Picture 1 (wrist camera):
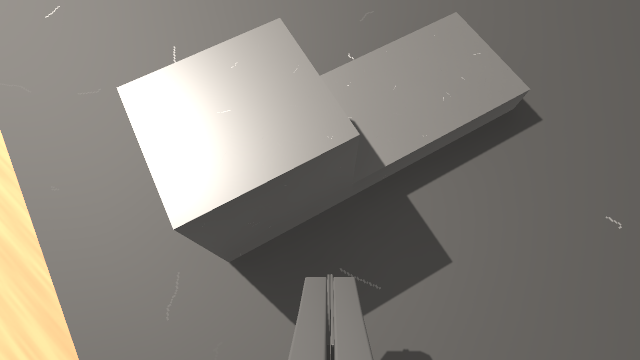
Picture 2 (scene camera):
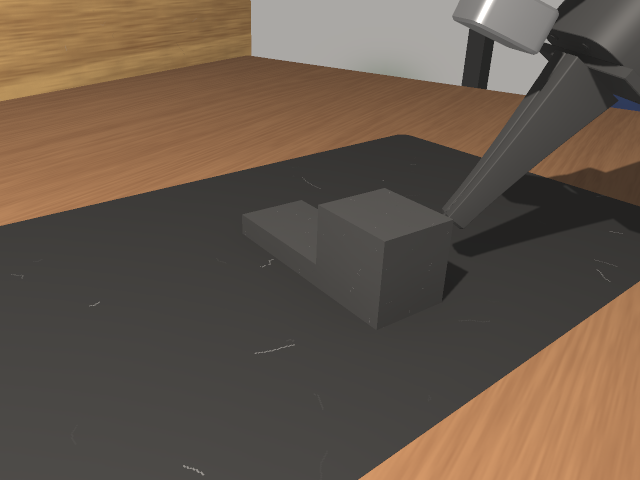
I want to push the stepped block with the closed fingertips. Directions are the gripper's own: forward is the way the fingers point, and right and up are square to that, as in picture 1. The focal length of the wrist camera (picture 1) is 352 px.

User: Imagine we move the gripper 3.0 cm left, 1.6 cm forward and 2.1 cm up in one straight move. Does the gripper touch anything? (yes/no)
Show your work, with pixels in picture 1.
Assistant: Path of the gripper's tip: (330, 295) to (231, 203)
Height above the table: 3.3 cm to 3.3 cm
After 2.6 cm, a finger hits the stepped block at (239, 216).
Answer: yes
